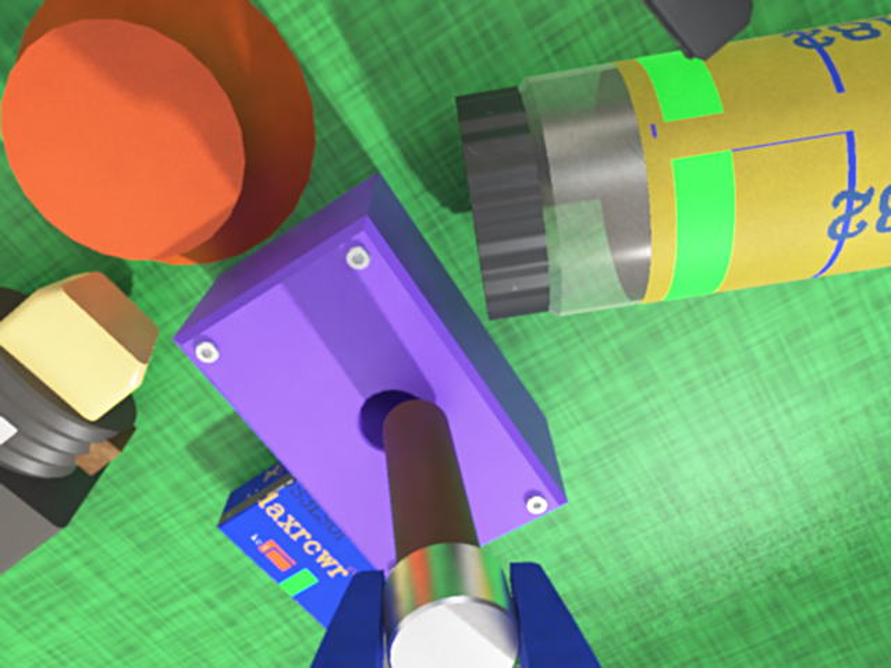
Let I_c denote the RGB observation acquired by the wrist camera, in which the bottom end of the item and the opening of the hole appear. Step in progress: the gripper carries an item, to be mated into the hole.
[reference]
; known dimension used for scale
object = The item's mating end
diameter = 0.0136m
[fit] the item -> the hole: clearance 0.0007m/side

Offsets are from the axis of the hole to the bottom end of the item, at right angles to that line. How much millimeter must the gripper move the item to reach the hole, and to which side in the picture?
5 mm to the left
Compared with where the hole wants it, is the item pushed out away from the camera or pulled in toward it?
Pulled in
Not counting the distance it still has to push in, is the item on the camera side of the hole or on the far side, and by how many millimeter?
On the camera side, 2 mm.
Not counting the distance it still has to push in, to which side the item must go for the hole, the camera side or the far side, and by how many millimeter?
To the far side, 2 mm.
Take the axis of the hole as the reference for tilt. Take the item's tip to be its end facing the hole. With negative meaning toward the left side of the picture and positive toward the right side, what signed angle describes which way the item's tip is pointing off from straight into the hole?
-7°
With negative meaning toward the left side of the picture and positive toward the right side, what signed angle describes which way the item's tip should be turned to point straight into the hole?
+7°
